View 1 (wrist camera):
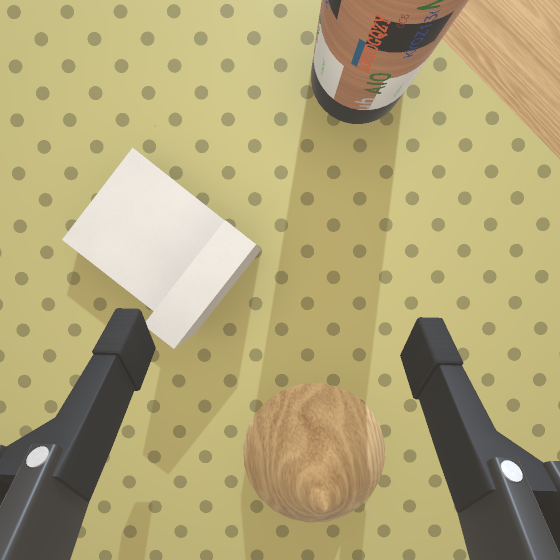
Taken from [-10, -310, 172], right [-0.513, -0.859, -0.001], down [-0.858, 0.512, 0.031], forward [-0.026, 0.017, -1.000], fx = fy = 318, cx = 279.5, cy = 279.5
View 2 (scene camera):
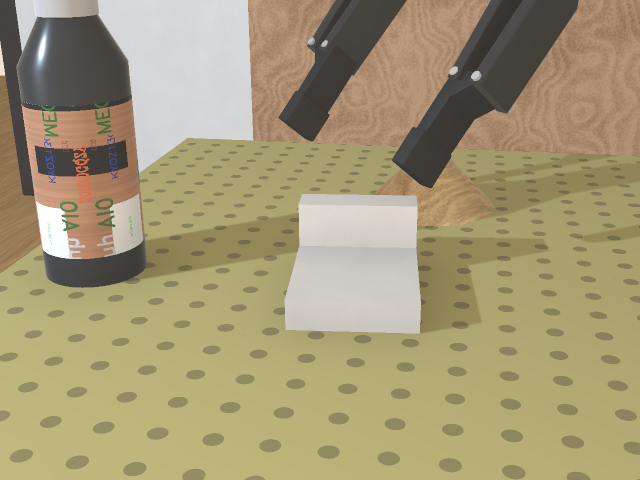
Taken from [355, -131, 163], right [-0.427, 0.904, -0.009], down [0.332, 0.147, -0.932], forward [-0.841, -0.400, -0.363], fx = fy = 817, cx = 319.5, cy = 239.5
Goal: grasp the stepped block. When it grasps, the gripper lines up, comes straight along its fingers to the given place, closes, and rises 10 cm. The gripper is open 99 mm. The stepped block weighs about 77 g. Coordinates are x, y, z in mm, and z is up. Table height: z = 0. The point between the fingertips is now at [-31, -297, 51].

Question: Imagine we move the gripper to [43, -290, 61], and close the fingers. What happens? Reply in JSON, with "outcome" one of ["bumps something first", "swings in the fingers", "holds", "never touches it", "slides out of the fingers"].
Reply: {"outcome": "never touches it"}

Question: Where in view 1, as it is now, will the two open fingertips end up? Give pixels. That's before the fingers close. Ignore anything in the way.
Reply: [9, 164] and [294, 173]

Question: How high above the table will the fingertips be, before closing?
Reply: 61 mm
